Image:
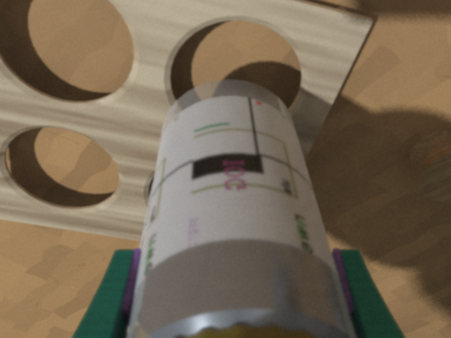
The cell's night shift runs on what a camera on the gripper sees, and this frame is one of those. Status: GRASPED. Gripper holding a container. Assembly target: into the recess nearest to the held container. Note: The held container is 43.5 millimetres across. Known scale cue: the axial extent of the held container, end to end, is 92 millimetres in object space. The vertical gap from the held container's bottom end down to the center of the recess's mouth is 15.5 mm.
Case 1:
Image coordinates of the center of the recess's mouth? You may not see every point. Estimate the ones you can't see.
[235, 85]
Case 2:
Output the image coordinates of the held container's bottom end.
[228, 135]
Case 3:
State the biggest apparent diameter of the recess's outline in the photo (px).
132
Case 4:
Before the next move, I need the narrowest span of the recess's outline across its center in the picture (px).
114
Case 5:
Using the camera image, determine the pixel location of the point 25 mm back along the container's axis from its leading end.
[231, 185]
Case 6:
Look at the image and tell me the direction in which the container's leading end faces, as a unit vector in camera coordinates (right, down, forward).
[-0.04, -0.59, 0.81]
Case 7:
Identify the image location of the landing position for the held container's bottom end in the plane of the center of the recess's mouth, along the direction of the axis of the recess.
[228, 109]
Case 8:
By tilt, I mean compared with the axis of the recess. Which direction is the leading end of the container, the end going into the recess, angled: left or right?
left
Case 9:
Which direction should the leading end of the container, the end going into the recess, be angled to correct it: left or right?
right
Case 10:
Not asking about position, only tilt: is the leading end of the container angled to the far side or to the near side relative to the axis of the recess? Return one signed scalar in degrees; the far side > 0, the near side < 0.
3
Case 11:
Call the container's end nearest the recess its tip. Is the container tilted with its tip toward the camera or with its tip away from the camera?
It's tilted 3° with its tip away from the camera.
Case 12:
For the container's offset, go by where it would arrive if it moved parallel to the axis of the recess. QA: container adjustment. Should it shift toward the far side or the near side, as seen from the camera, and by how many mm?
Near side, 10.0 mm
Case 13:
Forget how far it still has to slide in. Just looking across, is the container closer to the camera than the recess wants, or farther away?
farther away
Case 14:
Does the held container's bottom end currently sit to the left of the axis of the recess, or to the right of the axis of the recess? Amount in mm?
2.7 mm left
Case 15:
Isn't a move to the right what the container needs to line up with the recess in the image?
Yes
